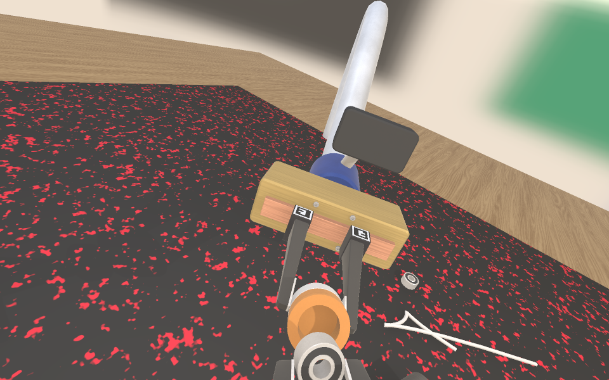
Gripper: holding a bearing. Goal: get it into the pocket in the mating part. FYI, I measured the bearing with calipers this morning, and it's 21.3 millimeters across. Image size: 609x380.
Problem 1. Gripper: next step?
Swing the bearing's rear end 9° left and 4° toward the camera, pivoting on its leading end. Move the bearing 4 mm right and 6 mm toward the camera. Then guide it straight in.
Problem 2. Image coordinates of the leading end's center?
(316, 355)
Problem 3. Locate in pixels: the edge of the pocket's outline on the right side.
(339, 322)
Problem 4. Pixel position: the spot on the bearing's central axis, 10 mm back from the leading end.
(321, 368)
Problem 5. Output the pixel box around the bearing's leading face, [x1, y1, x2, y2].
[293, 332, 338, 379]
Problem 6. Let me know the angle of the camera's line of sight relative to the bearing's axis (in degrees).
32°
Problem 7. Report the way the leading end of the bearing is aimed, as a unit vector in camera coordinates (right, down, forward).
[-0.22, 0.04, 0.98]
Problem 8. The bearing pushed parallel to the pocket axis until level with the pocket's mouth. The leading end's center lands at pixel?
(314, 339)
